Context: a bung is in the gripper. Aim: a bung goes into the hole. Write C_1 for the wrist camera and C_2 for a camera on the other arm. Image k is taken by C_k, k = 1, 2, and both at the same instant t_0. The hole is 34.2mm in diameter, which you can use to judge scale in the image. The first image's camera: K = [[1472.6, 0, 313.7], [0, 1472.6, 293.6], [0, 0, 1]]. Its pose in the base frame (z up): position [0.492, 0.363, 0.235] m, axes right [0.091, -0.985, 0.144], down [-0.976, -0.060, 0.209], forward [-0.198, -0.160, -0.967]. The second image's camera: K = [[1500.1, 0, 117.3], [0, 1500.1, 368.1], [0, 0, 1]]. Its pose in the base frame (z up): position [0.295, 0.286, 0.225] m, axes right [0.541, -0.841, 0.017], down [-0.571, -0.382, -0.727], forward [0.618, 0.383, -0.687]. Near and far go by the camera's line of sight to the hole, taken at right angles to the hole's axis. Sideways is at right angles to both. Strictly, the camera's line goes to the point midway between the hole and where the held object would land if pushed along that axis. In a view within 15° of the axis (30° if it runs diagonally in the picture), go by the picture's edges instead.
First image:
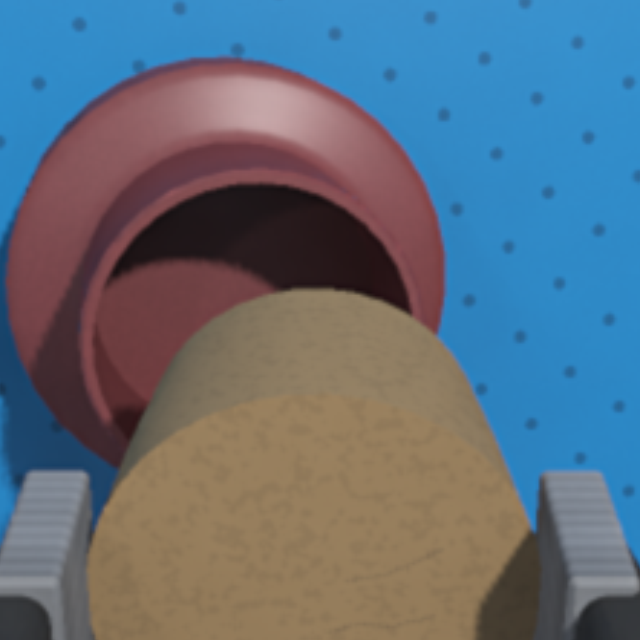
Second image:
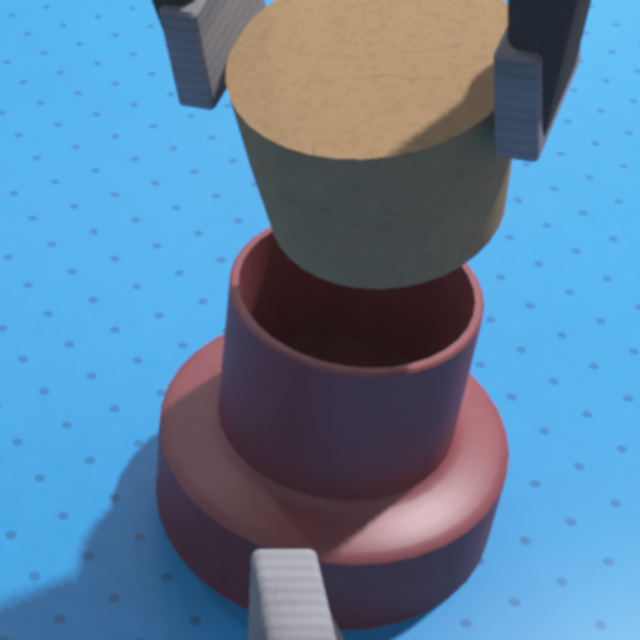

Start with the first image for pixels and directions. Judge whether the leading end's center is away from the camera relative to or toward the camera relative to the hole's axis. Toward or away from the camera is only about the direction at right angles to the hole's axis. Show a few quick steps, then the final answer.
The first image: leading end at [314, 440], hole at [255, 342]
The second image: leading end at [386, 202], hole at [356, 287]
Let g be the gap along the axis, d the offset away from the first image's camera, and s the offset to the right in the first image
s ≈ 1.2 mm
In the first image it looks 10.6 mm out along the axis: 0.26 g + 0.96 d - 0.01 s = 10.6
In the second image it looks 11.8 mm out along the axis: 0.77 g - 0.63 d + 0.09 s = 11.8
Solving: g = 19.8 mm, d = 5.7 mm
Final answer: away
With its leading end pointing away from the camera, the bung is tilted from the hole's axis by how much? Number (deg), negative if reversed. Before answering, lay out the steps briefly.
Leading end at [314, 440]
20 mm back along its center line: [314, 562]
If it were straight, that would be at [349, 516]
The difference has a component of 29.4 px away from the camera
At about 11.46 px/mm, that's 29.4 / 11.46 = 2.6 mm
Its rear end leans asin(2.6 / 20) = 7° that way, so its leading end points toward the camera
Final answer: -7
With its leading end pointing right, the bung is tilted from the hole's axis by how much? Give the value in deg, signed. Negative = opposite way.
12
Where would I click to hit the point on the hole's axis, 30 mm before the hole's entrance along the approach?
[292, 426]
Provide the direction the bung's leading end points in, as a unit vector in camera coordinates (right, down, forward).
[0.00, -0.40, 0.92]
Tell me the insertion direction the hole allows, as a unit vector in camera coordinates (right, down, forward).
[-0.14, -0.21, 0.97]
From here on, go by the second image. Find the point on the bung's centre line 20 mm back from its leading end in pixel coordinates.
[375, 86]
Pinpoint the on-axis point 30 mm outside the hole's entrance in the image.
[385, 112]
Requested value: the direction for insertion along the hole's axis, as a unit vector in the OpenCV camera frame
[-0.02, 0.73, 0.69]
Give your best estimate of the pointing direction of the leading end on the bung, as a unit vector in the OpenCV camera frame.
[0.20, 0.63, 0.75]
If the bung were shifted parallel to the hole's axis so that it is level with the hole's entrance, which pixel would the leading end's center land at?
[366, 313]
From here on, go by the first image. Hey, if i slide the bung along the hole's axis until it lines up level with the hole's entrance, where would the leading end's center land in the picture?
[287, 384]
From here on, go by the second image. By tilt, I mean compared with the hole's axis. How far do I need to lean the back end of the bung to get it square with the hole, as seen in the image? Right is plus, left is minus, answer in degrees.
11°
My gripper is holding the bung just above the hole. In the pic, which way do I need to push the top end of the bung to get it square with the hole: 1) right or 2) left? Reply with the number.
1
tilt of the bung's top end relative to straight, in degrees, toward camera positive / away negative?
+9°
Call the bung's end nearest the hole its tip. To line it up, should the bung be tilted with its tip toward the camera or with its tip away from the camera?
Tilt it 9° with its tip toward the camera.
